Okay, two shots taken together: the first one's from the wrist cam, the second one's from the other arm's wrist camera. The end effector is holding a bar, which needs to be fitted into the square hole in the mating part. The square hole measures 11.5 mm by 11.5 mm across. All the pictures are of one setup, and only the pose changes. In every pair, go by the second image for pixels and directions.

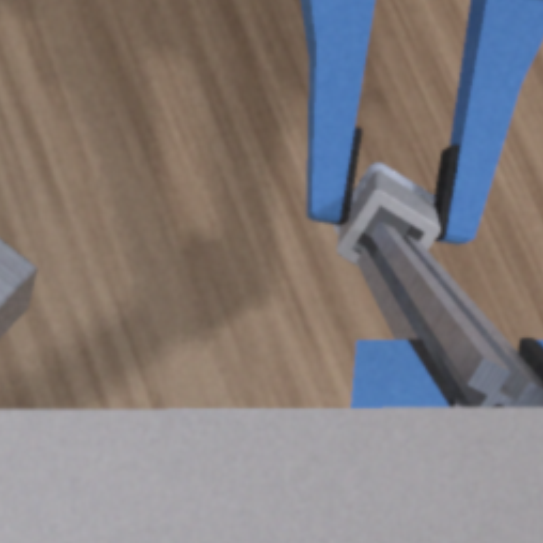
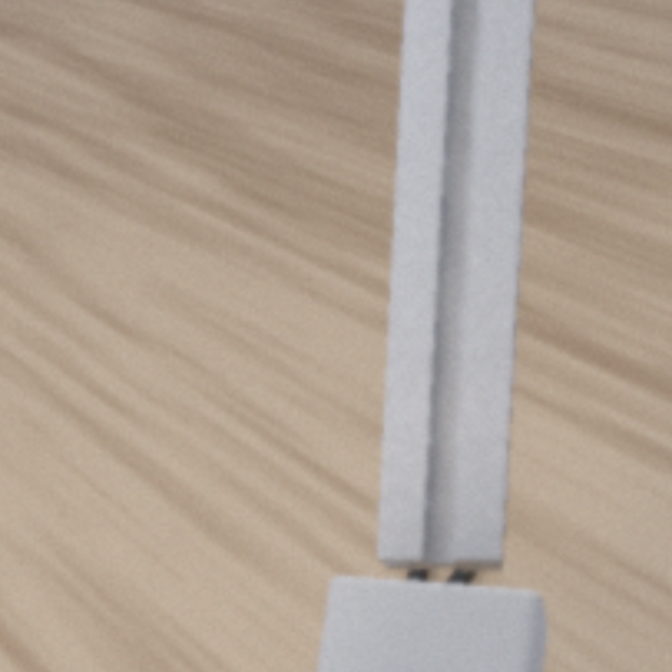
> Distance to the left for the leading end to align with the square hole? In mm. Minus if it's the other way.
-0.6
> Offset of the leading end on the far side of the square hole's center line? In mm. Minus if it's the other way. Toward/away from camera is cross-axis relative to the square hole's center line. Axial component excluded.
1.3
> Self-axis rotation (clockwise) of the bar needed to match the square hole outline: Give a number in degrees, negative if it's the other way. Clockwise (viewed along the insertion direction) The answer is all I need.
3
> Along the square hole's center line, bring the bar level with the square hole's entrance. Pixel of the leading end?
(436, 604)

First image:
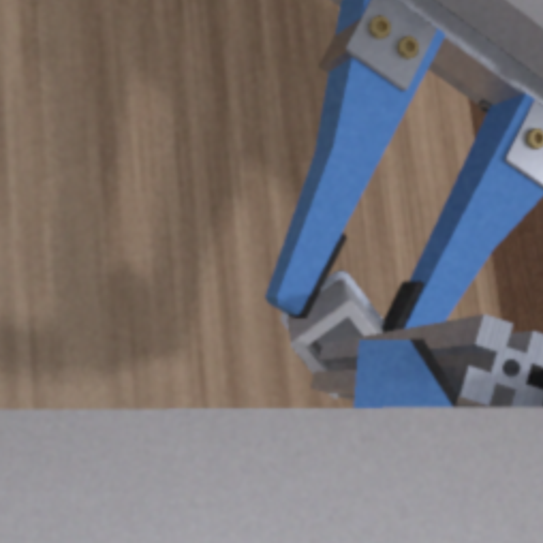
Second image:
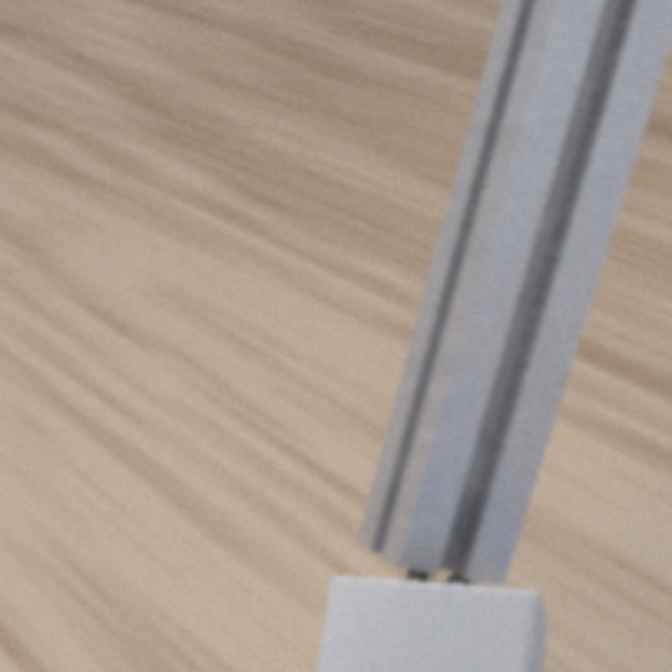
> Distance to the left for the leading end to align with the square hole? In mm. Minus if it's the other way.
-1.7
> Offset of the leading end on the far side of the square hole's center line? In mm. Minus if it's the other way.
3.4
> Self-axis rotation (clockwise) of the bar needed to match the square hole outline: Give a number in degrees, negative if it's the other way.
33
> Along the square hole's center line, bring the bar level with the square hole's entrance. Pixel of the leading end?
(422, 607)
